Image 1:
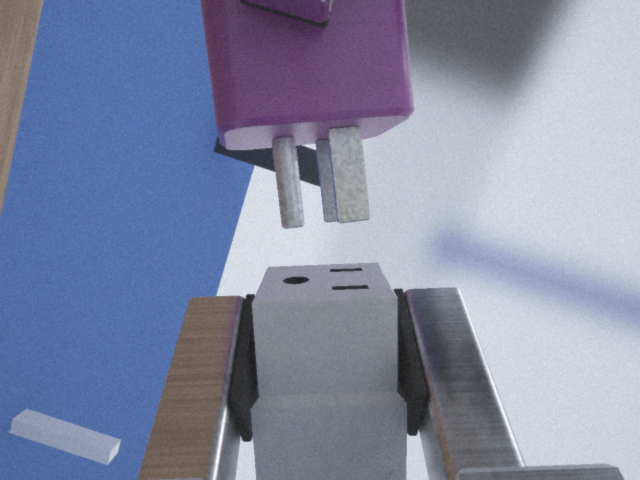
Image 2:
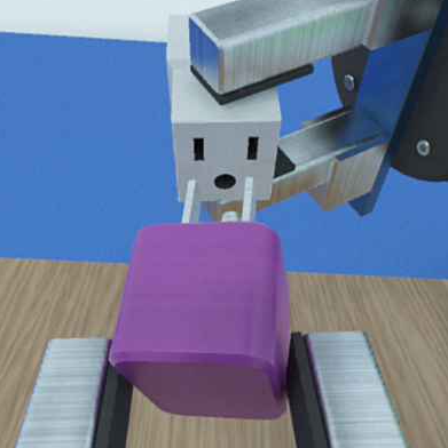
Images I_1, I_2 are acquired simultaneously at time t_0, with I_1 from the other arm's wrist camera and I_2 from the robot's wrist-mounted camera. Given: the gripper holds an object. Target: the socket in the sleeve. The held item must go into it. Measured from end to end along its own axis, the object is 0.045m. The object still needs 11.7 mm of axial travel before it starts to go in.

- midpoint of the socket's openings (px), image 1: (323, 279)
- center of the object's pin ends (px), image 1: (321, 224)
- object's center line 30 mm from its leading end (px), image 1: (305, 76)
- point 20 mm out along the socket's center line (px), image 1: (320, 184)
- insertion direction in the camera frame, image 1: [0.04, 0.98, 0.21]
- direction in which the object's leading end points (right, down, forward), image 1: [0.11, 0.99, 0.07]
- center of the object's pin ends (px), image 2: (227, 200)
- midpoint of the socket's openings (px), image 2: (225, 164)
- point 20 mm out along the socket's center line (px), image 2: (229, 228)
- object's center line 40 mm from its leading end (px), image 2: (208, 367)
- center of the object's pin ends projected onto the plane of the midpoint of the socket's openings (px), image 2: (225, 164)
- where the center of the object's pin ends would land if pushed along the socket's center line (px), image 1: (323, 279)

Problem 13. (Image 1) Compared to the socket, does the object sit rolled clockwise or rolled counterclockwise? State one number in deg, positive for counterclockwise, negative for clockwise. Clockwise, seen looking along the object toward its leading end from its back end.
11

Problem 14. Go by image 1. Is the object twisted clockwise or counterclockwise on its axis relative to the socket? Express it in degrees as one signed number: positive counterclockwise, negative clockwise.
11

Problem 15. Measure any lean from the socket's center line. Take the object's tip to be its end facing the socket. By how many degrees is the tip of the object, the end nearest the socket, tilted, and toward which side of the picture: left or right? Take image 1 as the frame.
4° to the right

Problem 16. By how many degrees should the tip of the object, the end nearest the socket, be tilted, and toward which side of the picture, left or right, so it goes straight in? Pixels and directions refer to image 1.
4° to the left

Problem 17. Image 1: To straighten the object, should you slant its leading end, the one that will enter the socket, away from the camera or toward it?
away

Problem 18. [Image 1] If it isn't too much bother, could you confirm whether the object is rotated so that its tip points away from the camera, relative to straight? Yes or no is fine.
No

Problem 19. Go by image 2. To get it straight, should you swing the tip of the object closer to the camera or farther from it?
farther

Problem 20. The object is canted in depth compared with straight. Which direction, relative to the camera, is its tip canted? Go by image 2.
Toward the camera

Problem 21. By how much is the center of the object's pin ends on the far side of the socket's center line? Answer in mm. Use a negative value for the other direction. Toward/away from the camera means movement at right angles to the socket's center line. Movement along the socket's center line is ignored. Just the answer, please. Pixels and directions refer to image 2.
0.0

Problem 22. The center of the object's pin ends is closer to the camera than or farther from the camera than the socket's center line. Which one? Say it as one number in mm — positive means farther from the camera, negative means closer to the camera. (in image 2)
0.0
